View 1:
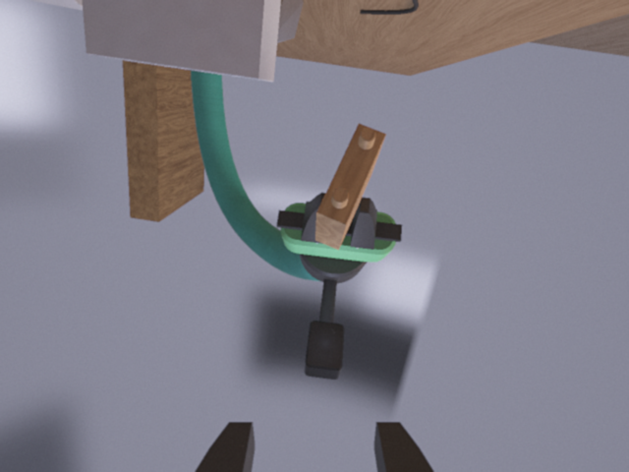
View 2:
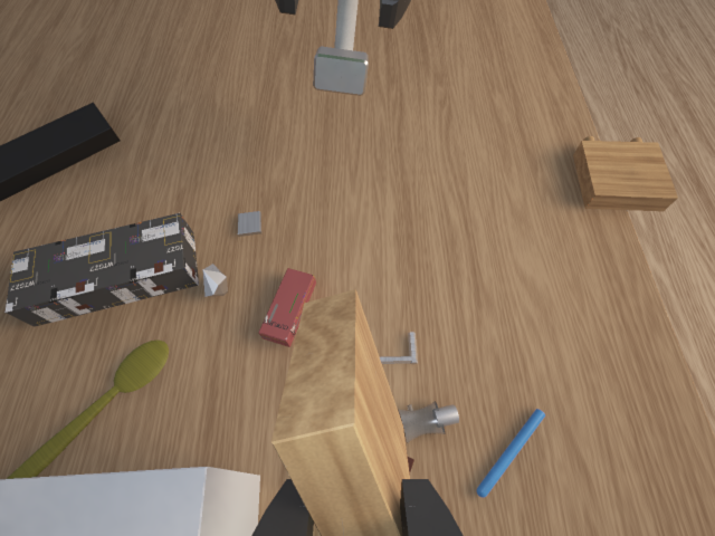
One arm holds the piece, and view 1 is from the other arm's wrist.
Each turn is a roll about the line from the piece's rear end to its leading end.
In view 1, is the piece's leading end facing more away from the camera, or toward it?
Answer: toward
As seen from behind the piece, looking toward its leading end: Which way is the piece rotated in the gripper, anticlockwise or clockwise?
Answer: anticlockwise
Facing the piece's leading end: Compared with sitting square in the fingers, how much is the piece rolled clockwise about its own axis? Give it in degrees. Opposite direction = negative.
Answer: +17
